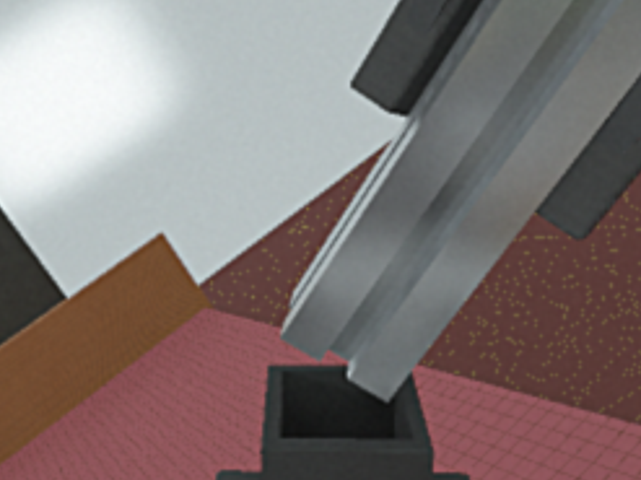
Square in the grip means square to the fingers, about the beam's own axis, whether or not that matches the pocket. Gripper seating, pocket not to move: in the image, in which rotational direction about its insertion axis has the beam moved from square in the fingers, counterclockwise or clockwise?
Counterclockwise
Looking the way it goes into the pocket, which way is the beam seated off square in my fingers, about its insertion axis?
Counterclockwise
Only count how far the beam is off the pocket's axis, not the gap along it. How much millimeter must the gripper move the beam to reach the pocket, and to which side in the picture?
1.0 mm to the right
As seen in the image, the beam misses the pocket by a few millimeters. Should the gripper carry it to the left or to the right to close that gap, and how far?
To the right, 1.0 mm
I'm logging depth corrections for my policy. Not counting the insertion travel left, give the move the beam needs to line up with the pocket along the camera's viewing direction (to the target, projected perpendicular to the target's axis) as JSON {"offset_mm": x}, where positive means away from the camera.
{"offset_mm": -7.1}
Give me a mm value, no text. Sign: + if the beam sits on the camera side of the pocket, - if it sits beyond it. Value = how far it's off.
-7.1
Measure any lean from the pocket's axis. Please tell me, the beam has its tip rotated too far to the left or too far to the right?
Too far to the left.
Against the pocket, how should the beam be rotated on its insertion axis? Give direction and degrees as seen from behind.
Anticlockwise 6°
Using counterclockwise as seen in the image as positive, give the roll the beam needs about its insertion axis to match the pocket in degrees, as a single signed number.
6
